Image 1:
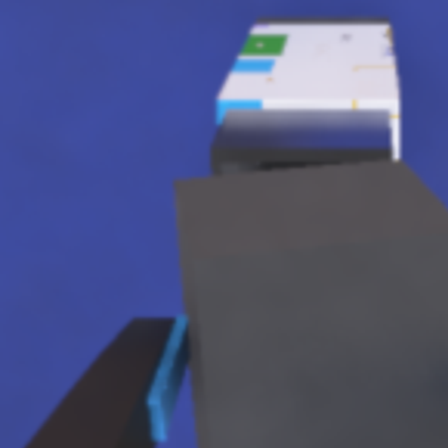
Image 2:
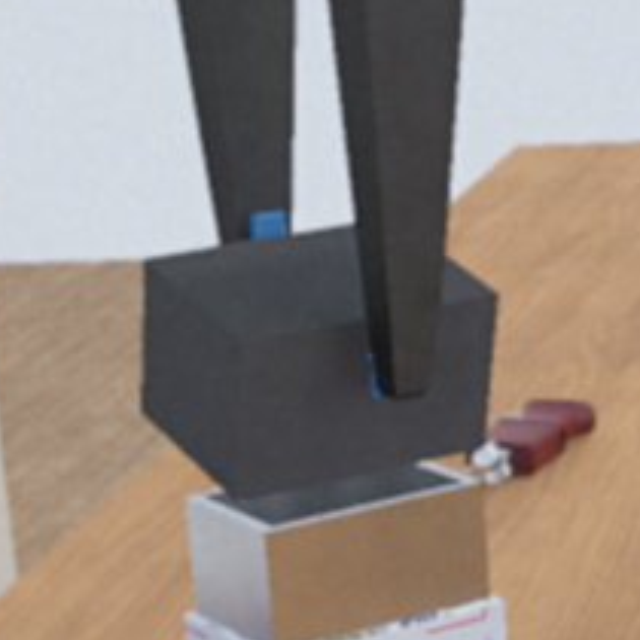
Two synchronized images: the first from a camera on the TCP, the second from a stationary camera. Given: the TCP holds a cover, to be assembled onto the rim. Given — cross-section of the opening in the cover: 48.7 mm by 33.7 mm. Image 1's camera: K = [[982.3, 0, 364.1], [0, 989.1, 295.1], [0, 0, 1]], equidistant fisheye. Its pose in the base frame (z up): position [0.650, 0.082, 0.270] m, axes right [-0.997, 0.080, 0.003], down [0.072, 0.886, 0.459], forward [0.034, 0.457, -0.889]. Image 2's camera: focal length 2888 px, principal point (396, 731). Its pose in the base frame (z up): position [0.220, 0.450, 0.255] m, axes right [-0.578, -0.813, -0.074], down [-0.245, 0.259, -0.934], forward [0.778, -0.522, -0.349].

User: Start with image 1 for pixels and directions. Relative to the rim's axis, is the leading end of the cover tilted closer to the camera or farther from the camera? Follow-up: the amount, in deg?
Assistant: farther, 3°
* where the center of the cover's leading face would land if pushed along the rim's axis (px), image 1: (297, 283)

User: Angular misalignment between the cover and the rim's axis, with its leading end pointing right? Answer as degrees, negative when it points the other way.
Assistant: -15
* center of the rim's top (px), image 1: (303, 269)
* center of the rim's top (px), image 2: (333, 489)
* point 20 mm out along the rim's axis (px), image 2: (324, 387)

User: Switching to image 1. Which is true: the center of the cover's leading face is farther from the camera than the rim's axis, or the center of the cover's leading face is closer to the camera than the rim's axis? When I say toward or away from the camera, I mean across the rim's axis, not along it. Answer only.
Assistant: farther

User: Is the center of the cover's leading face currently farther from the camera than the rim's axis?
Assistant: yes

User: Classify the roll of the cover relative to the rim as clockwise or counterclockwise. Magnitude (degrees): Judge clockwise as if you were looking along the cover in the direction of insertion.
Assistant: 0°

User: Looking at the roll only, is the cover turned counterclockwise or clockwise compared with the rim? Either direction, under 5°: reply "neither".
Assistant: neither
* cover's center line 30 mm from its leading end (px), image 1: (333, 404)
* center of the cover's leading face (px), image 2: (312, 431)
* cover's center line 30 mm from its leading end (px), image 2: (320, 285)
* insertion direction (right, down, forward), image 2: [0.07, 0.93, 0.35]
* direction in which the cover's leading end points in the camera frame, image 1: [-0.26, -0.43, 0.86]
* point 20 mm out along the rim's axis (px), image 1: (297, 322)
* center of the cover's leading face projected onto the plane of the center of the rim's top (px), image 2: (317, 490)
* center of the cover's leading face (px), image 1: (293, 313)
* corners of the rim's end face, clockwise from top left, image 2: (184, 497), (396, 449), (482, 481), (263, 532)

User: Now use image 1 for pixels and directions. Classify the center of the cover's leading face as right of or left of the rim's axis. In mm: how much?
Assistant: left, 1 mm
